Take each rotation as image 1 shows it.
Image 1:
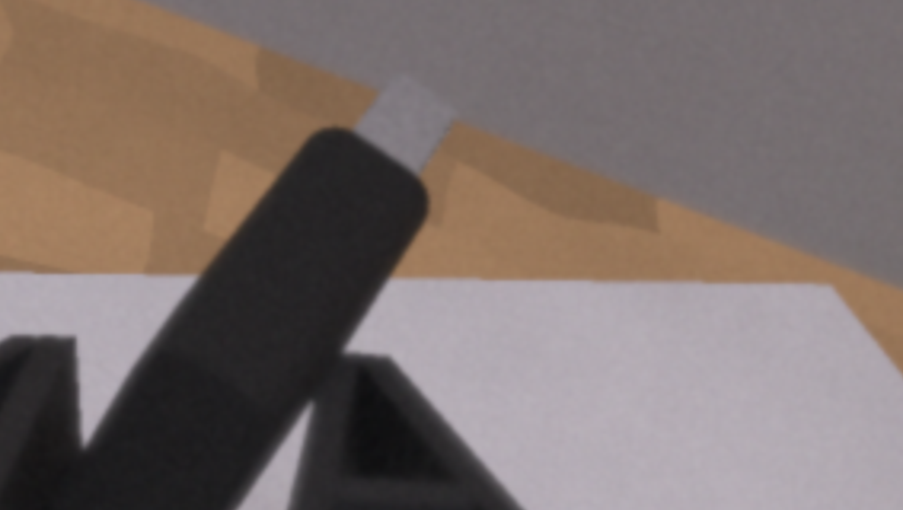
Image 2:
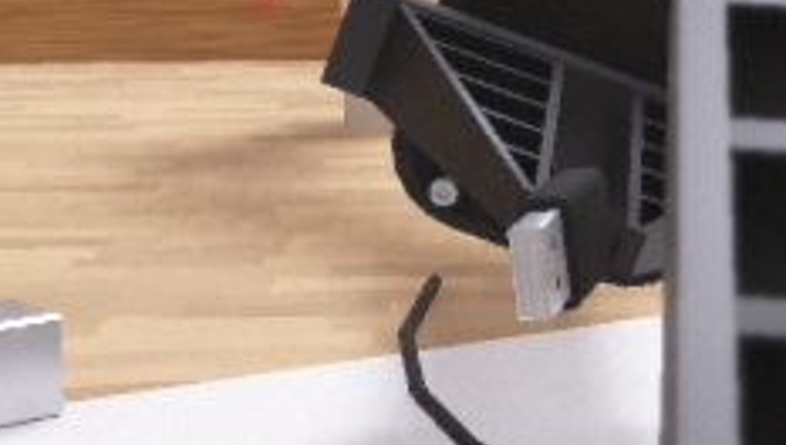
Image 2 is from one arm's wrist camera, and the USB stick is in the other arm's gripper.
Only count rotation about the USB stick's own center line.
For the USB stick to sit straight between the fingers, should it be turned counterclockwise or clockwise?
Counterclockwise
